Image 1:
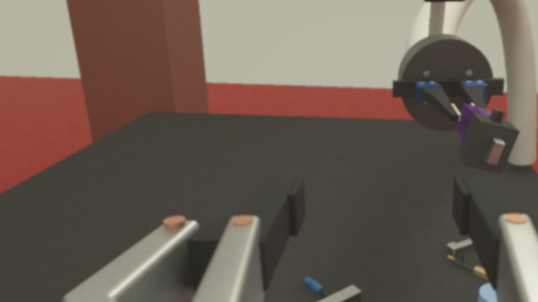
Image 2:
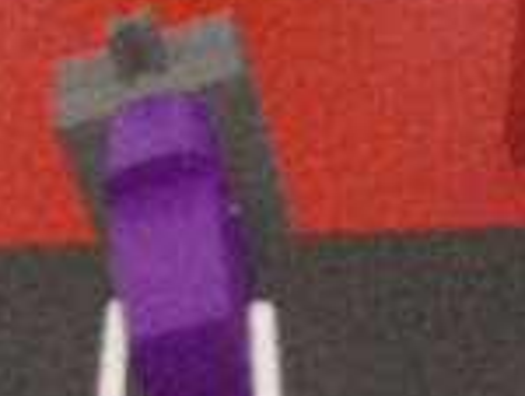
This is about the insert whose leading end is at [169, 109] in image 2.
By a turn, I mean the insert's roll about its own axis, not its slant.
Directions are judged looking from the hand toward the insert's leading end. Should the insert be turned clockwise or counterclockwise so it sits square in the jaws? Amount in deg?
clockwise, 17°
